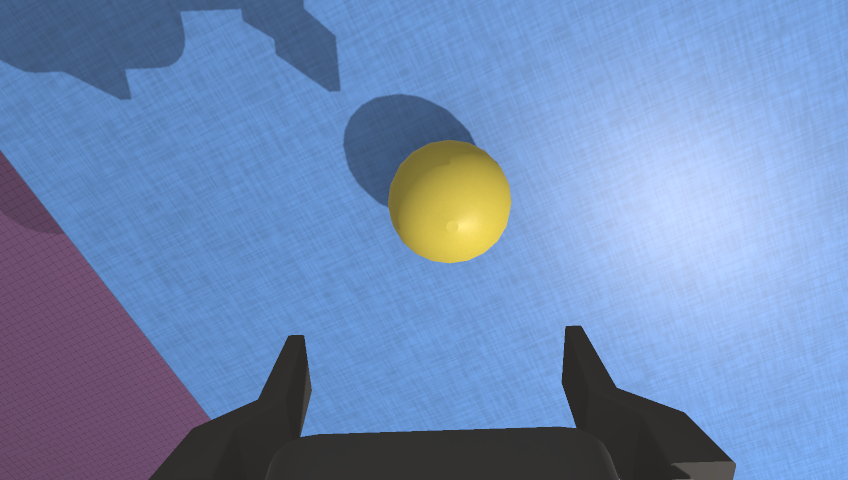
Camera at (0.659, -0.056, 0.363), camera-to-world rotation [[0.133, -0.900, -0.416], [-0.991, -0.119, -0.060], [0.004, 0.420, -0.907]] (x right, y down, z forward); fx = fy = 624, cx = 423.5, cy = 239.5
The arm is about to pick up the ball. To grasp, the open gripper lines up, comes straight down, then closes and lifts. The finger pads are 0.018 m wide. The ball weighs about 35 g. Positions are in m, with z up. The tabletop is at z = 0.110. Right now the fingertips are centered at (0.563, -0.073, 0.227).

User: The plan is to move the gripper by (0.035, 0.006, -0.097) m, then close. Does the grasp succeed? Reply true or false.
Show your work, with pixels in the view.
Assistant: Open fingertips: (339, 134) and (516, 127)
Their height above the table: 0.020 m
Way in: clear.
The fingers overlap it by 0.018 m from their tips.
They only catch its edge, so the first finger pushes it aside.
Answer: false

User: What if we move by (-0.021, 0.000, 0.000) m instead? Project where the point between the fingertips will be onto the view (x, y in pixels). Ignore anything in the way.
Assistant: (424, 422)
